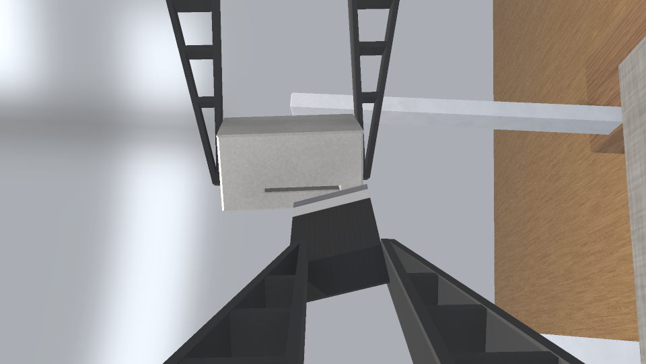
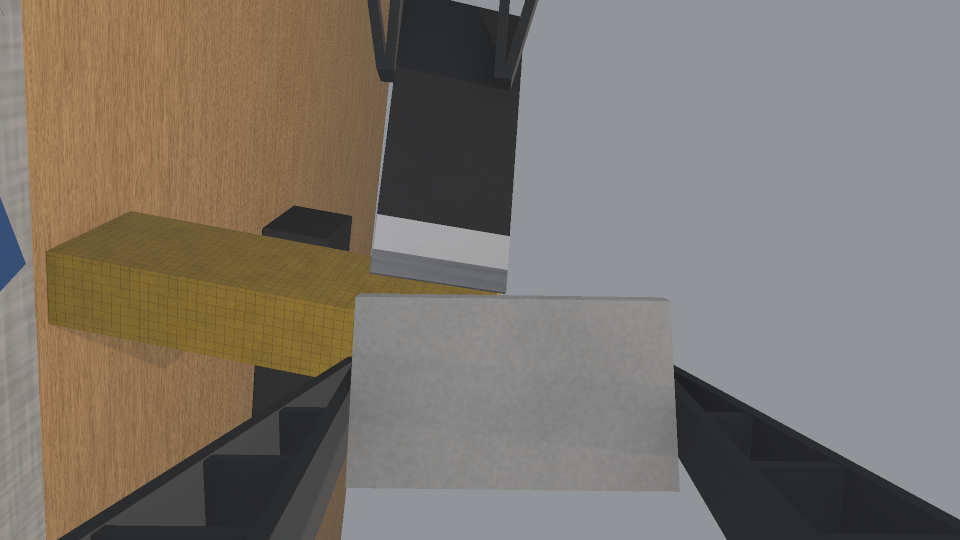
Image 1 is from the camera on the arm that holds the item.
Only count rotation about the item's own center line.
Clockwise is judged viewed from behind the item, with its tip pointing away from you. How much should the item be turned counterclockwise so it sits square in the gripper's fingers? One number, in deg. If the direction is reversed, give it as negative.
-14

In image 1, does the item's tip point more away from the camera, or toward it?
away

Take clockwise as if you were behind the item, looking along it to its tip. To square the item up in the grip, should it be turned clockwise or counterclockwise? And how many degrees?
clockwise, 14°
